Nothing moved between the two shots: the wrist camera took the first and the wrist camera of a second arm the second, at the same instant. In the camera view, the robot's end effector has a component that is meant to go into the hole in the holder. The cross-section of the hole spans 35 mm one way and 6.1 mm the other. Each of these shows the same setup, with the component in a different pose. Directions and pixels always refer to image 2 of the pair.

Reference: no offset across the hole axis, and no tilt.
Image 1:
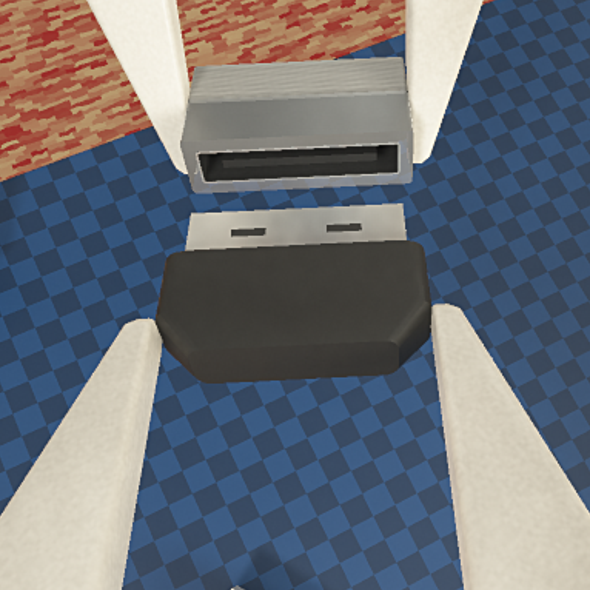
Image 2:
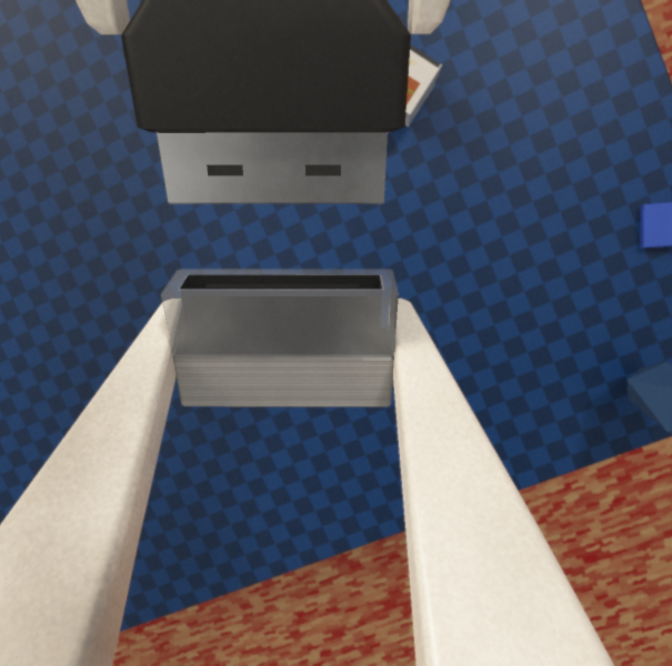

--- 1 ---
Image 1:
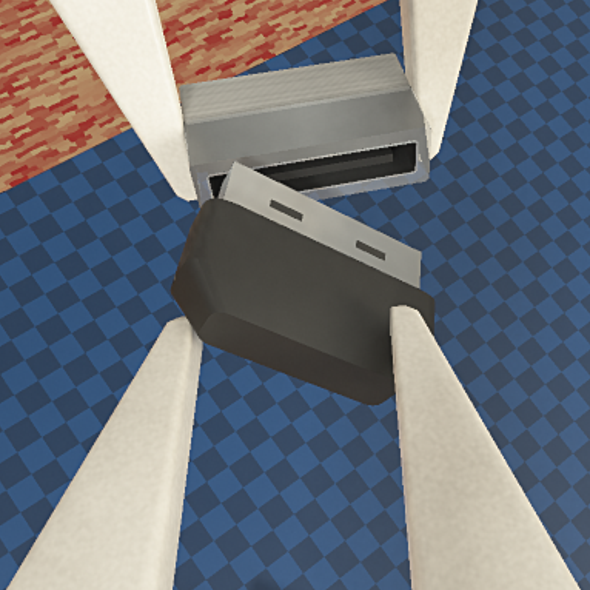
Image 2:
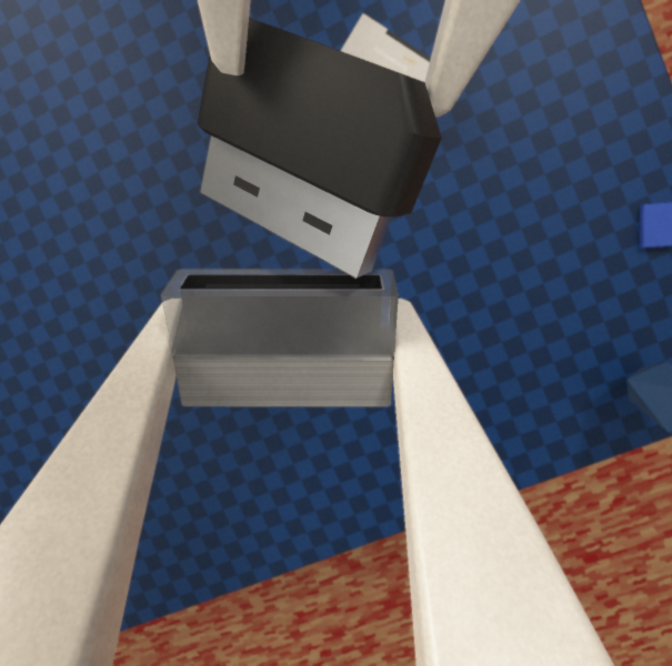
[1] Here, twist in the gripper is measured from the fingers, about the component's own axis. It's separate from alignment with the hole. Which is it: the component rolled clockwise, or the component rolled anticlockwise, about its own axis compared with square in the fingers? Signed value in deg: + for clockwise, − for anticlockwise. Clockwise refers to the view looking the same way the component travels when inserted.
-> 32

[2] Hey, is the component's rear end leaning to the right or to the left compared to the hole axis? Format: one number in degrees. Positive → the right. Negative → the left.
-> 18
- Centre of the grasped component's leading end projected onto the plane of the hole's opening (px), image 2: (284, 276)
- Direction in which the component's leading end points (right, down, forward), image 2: [-0.30, 0.83, 0.47]

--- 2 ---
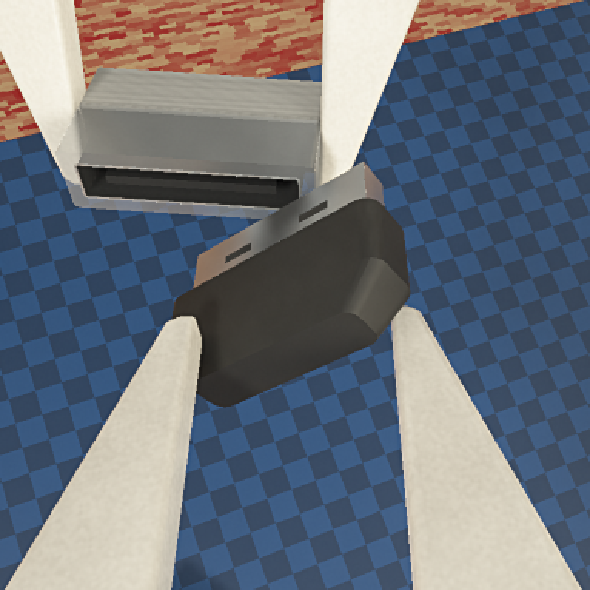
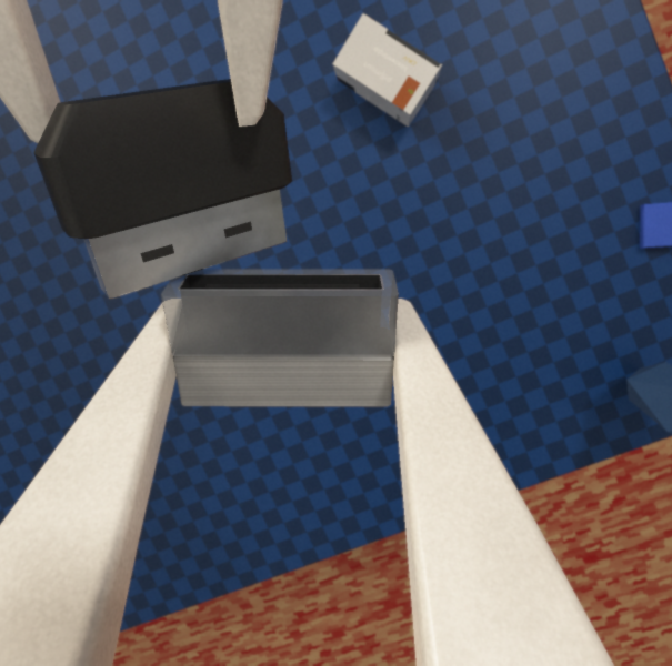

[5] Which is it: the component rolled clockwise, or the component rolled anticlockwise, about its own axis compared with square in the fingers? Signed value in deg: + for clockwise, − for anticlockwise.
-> -32

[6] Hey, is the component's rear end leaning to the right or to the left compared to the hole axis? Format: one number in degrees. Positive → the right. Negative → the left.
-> -5
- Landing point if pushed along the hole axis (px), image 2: (201, 272)
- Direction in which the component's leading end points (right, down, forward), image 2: [0.09, 0.86, 0.50]

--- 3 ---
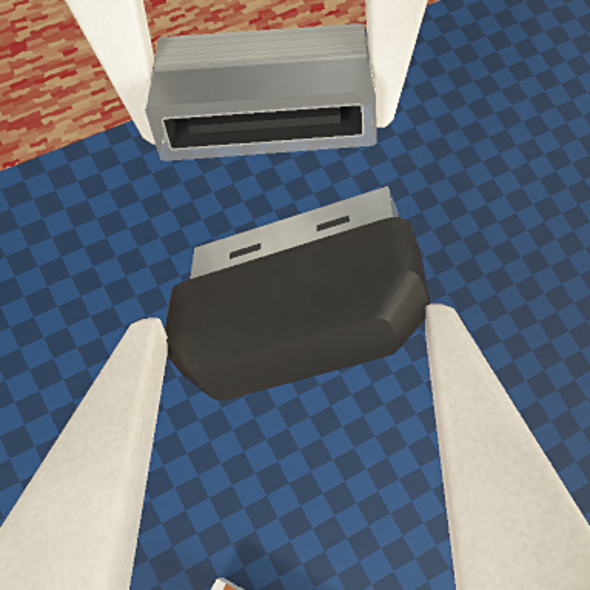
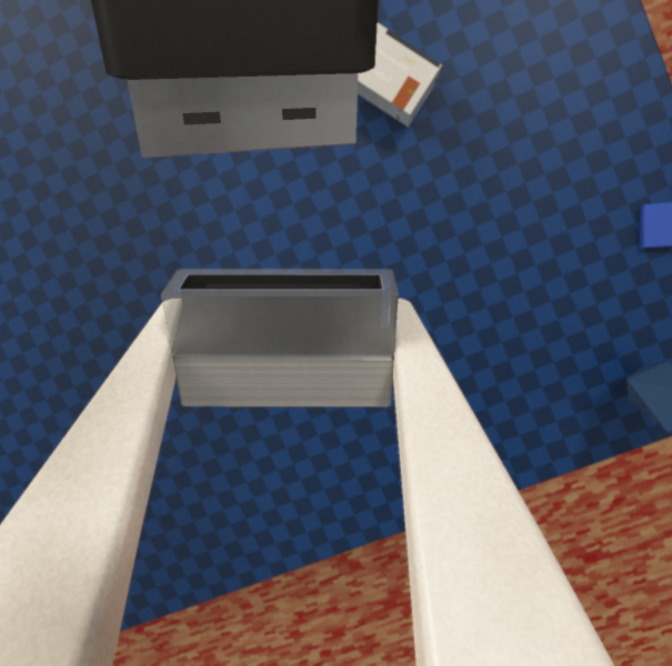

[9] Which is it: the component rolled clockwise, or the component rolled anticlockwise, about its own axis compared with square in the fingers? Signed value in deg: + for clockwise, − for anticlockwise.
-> -17

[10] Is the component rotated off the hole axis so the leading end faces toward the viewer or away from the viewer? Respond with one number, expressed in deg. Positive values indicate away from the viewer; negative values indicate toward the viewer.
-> 4

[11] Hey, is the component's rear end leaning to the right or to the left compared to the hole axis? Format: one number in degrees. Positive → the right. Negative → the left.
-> 0
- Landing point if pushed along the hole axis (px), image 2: (261, 271)
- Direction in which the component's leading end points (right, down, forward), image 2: [-0.01, 0.83, 0.55]

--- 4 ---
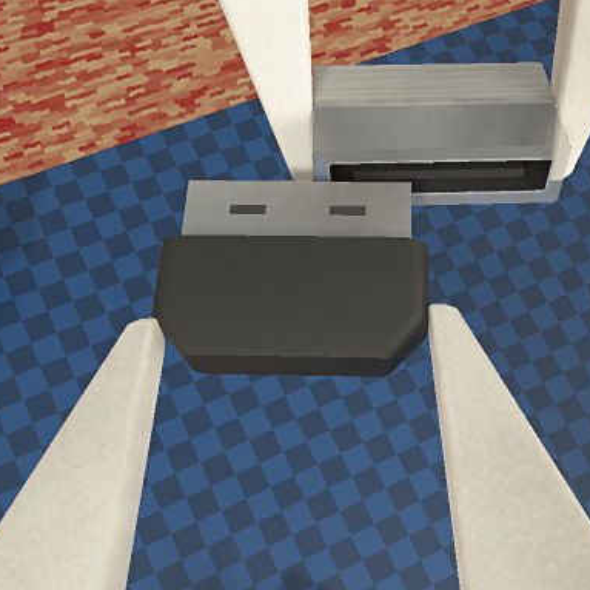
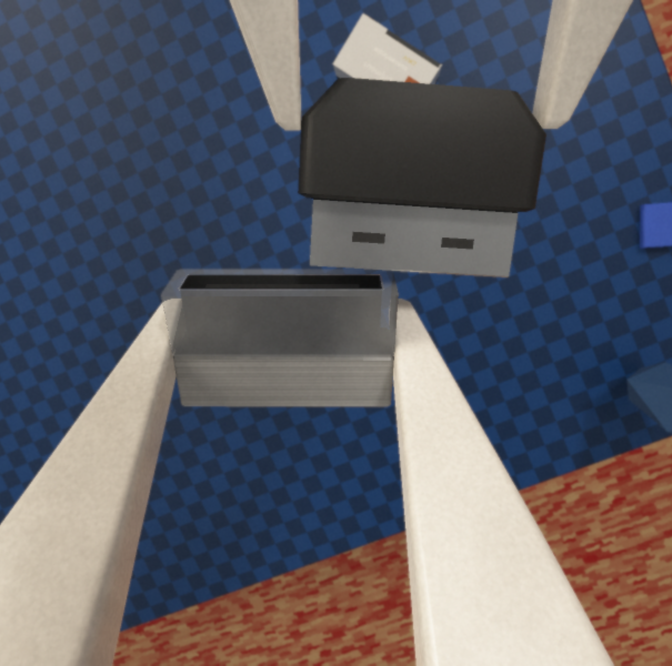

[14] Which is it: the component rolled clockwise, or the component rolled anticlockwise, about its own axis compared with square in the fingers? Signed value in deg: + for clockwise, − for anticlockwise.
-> -1

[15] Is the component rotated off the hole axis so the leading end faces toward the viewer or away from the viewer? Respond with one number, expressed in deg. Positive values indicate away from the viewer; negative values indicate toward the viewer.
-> -17

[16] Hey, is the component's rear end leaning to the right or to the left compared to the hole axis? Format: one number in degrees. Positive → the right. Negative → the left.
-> 3
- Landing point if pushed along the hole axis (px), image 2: (406, 282)
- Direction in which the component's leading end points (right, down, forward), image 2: [-0.06, 0.97, 0.23]

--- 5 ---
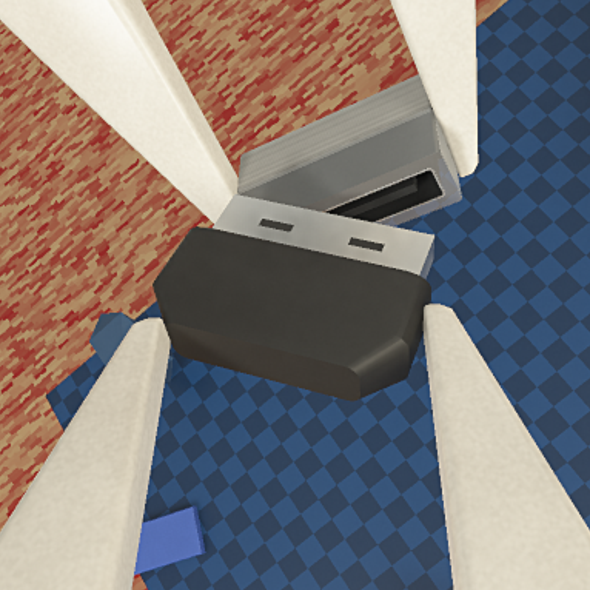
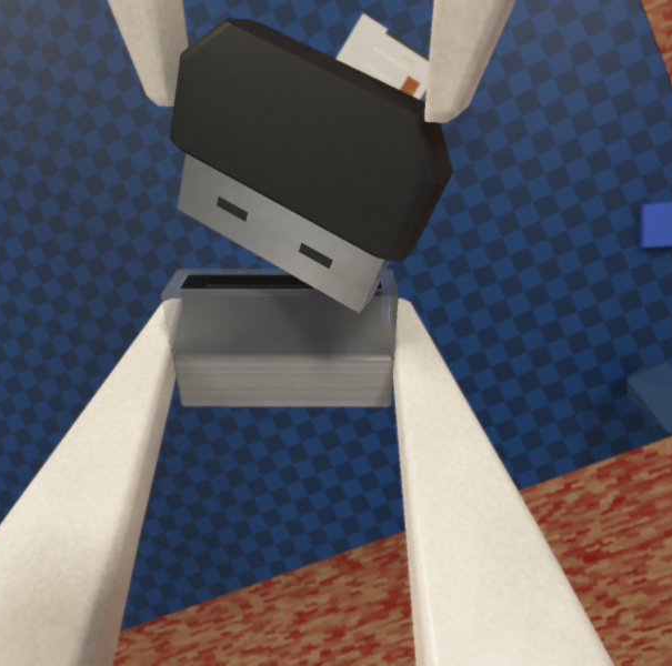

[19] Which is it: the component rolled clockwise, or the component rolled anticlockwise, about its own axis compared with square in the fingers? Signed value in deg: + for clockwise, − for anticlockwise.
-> 0

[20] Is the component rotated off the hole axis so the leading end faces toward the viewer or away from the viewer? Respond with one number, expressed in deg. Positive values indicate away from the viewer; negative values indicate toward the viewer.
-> 12

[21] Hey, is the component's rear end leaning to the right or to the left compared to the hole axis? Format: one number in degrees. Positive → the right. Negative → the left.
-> 17
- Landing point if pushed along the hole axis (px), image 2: (276, 295)
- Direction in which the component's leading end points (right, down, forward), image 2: [-0.32, 0.74, 0.60]
